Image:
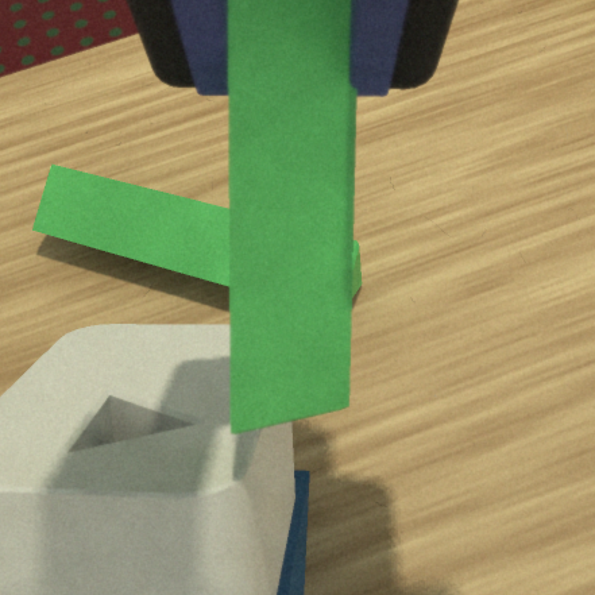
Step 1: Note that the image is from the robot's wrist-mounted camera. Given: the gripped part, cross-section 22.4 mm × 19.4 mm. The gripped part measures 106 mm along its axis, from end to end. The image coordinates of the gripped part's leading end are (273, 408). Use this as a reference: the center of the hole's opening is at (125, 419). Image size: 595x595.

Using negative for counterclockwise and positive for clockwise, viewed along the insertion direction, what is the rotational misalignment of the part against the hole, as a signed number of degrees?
-5°
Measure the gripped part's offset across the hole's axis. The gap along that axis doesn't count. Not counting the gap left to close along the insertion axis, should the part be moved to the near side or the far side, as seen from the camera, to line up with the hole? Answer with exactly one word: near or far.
far
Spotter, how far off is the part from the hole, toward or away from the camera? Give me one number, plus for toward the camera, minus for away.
+22 mm
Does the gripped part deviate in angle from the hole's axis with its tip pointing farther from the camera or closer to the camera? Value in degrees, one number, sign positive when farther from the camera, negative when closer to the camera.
0
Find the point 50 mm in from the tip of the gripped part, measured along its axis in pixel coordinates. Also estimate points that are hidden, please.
(275, 118)
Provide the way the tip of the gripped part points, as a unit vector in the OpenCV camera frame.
[0.00, 0.98, 0.20]
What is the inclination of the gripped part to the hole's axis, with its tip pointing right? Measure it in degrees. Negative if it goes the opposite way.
-3
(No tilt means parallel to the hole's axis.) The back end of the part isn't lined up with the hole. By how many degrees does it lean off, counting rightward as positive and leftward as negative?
+3°
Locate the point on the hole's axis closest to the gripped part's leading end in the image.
(120, 372)
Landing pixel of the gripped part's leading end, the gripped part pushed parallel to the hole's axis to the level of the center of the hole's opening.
(276, 461)
